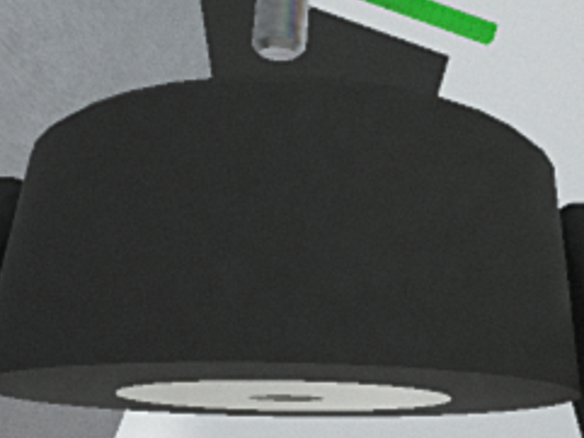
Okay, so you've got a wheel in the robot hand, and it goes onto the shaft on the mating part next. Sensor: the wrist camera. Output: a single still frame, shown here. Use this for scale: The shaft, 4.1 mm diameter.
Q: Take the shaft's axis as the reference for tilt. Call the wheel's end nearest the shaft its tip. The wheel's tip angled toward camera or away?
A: away
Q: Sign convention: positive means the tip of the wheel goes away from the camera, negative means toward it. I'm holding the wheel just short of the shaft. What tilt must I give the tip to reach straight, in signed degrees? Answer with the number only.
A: -7
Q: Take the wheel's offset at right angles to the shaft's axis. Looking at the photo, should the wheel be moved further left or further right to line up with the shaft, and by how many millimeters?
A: Further left, 2.3 mm
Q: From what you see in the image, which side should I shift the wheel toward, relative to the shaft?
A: The left
